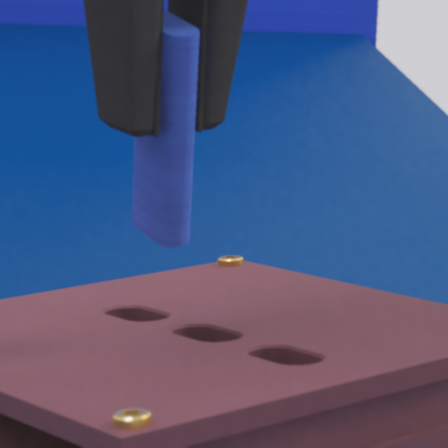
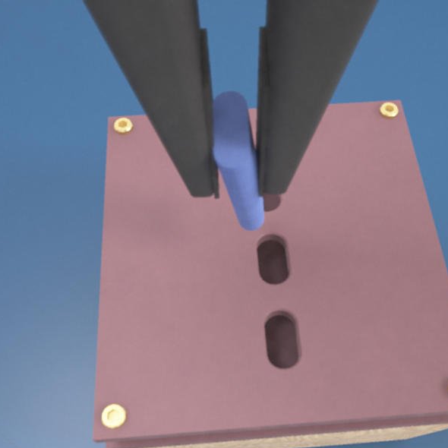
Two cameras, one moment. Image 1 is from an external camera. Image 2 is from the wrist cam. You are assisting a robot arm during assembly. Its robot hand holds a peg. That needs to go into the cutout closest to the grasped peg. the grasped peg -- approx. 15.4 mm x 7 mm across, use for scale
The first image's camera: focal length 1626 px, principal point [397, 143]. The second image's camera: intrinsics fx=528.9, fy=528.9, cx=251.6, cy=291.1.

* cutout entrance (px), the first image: [206, 332]
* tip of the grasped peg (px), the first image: [160, 231]
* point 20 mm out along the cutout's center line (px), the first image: [202, 235]
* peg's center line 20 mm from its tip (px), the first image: [164, 140]
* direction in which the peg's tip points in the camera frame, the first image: [-0.09, 0.91, 0.40]
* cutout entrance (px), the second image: [272, 257]
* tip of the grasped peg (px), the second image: [250, 203]
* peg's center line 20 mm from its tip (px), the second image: [243, 176]
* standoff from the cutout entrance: 21.0 mm
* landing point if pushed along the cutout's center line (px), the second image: [250, 243]
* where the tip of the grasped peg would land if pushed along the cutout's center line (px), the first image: [164, 333]
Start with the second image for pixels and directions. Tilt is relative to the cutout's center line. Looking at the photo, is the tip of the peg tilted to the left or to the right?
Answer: To the right.
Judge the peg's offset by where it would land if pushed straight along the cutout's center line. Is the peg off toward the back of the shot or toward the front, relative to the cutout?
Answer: Toward the back
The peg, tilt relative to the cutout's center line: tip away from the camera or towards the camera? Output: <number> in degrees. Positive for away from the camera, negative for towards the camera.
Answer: +17
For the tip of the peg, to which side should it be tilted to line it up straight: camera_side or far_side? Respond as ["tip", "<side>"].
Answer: ["tip", "camera_side"]
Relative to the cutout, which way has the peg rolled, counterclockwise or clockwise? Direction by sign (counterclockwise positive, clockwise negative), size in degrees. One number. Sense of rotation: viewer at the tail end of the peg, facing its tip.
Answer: -2
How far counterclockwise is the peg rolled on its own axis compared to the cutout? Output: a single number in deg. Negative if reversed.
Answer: -2
